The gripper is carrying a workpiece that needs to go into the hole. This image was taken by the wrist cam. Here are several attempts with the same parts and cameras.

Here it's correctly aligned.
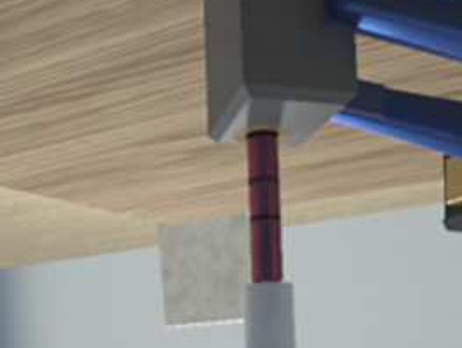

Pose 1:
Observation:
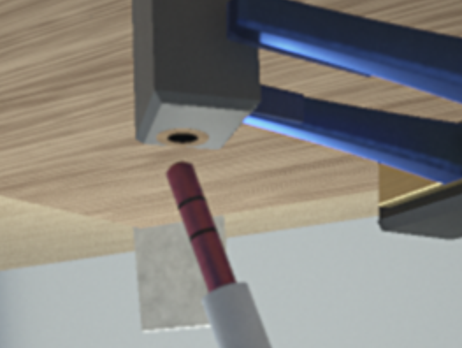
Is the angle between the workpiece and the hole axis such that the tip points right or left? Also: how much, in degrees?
Left, 17.1°

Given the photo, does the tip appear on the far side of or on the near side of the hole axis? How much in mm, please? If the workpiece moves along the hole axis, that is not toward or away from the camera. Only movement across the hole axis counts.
Near side, 2.3 mm

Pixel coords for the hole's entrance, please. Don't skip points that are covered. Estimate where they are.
[182, 138]

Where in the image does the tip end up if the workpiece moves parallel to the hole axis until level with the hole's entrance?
[177, 134]

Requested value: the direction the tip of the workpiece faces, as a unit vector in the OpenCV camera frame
[-0.34, -0.92, 0.21]

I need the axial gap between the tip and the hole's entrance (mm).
7.2 mm

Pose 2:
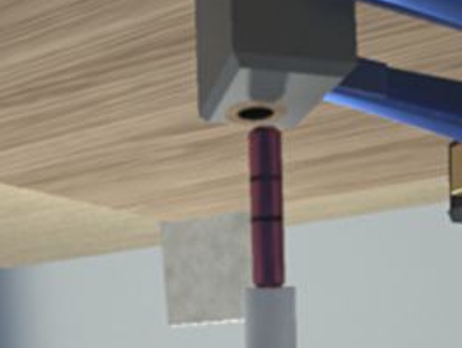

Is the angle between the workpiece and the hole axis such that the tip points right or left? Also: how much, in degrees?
Right, 0.5°

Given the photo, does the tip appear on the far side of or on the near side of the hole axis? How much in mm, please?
Near side, 0.1 mm

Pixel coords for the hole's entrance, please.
[255, 113]

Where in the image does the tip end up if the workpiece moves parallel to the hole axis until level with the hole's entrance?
[264, 112]

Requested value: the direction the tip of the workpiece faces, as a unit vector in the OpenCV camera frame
[-0.03, -1.00, -0.09]

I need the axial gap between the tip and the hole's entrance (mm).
2.9 mm

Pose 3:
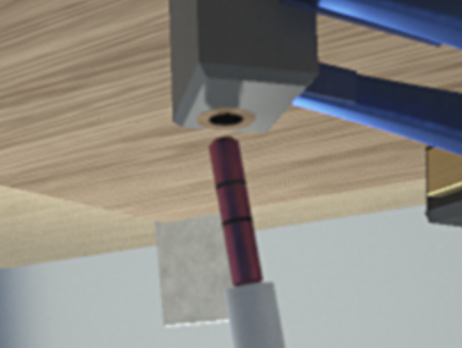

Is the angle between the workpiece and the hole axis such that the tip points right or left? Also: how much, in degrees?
Left, 7.9°

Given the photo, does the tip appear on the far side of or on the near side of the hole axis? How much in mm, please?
Far side, 2.2 mm

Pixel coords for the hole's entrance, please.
[226, 119]

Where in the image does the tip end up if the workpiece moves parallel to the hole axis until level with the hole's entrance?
[222, 123]

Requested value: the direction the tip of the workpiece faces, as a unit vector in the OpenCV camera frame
[-0.17, -0.98, 0.04]

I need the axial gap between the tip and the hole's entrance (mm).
3.4 mm

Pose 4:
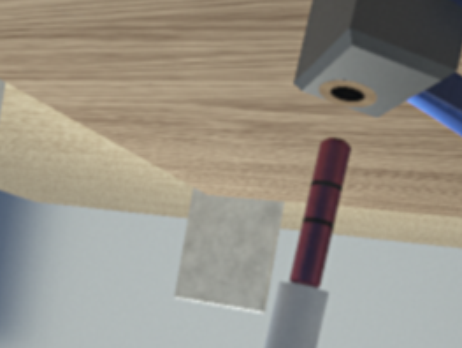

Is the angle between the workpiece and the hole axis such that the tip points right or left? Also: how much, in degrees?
Left, 0.1°

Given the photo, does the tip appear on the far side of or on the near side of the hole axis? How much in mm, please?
0.0 mm

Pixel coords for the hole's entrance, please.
[347, 94]

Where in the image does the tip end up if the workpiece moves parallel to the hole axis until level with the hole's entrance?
[347, 94]

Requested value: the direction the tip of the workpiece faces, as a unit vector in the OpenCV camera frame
[0.22, -0.97, 0.03]

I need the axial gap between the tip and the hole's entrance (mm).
9.8 mm

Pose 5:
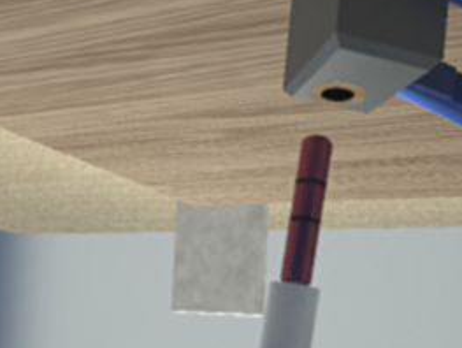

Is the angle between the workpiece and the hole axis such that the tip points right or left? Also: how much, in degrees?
Right, 3.4°

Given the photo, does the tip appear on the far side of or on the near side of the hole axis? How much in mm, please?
Near side, 2.5 mm

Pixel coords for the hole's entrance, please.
[337, 94]

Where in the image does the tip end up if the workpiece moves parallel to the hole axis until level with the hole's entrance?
[322, 88]

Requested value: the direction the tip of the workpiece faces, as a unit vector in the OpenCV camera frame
[0.16, -0.99, 0.04]

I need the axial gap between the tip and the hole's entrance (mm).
10.2 mm

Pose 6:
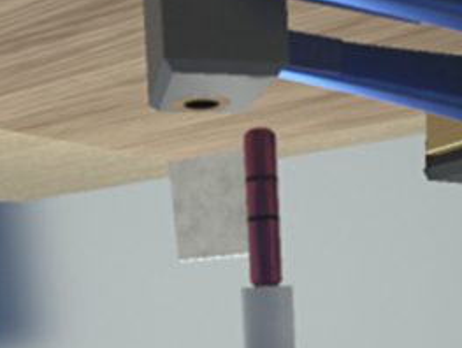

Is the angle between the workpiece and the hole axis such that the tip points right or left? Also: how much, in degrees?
Left, 0.2°

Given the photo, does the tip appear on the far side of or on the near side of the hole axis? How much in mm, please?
Near side, 2.1 mm

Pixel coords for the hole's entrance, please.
[201, 104]

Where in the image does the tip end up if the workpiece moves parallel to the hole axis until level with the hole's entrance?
[257, 98]

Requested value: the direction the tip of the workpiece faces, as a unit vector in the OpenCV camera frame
[-0.05, -1.00, -0.05]

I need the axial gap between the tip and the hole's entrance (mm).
6.0 mm
